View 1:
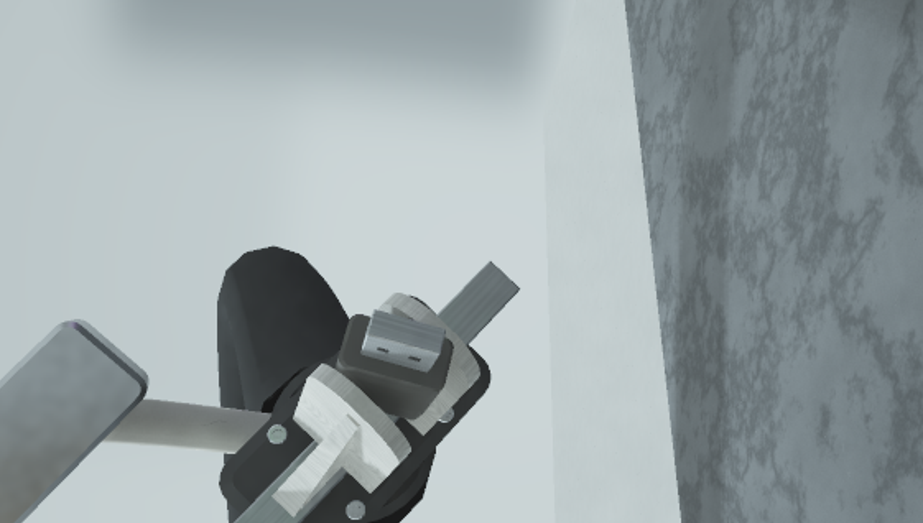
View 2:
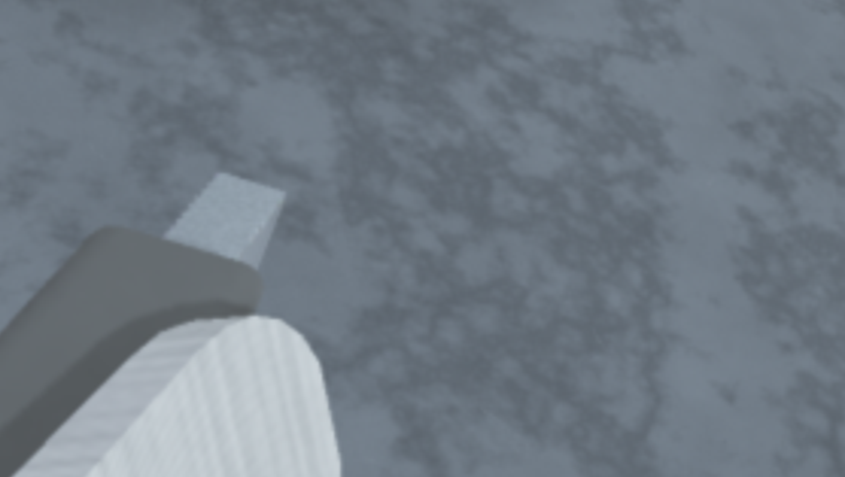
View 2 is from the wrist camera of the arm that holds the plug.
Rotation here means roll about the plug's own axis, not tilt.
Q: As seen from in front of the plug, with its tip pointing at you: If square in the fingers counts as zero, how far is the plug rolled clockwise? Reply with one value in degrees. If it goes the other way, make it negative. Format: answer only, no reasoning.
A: -29
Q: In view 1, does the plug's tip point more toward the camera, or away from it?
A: Toward
